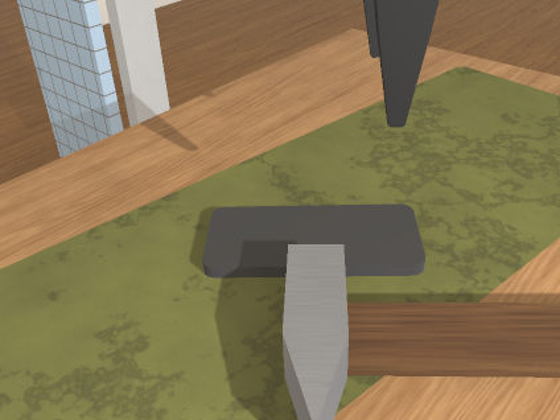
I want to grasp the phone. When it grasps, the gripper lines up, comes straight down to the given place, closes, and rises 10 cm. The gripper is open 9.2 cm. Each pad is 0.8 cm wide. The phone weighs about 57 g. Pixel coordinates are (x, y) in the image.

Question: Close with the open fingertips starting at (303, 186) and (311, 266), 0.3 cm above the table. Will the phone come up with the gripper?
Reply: No
